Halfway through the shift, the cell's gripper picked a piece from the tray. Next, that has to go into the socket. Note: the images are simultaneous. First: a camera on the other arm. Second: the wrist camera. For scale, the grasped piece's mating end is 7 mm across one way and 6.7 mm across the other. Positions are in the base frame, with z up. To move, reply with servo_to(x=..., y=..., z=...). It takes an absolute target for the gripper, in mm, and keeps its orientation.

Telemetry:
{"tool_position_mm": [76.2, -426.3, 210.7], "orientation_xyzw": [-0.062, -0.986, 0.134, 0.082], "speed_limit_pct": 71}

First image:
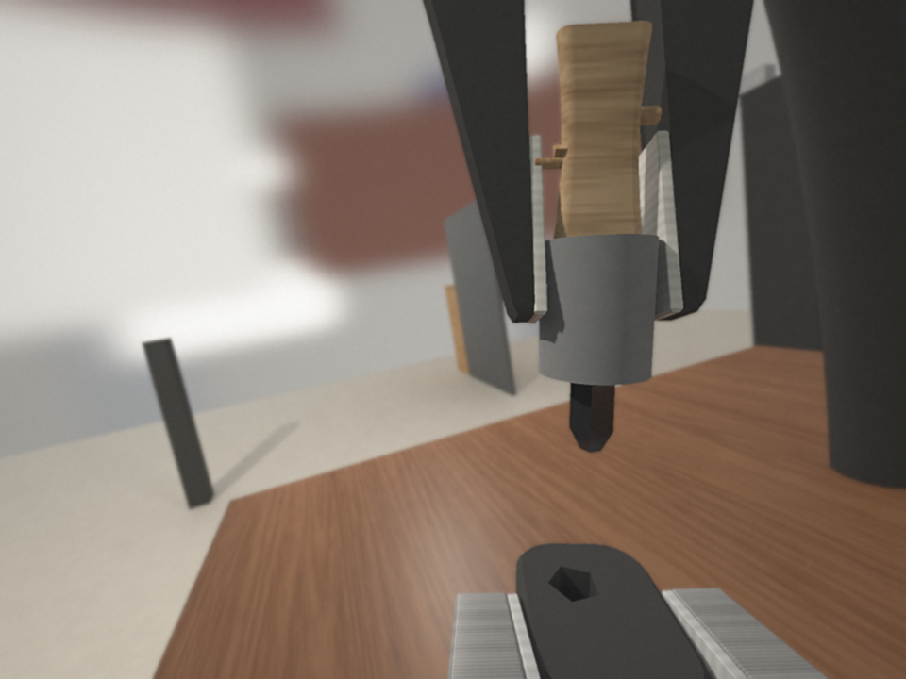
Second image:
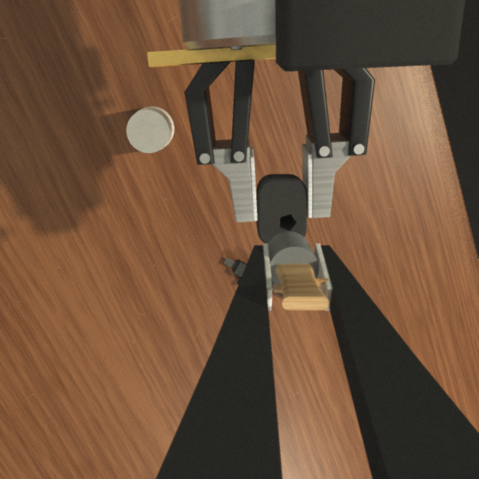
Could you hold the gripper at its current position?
servo_to(x=76.2, y=-426.3, z=210.7)
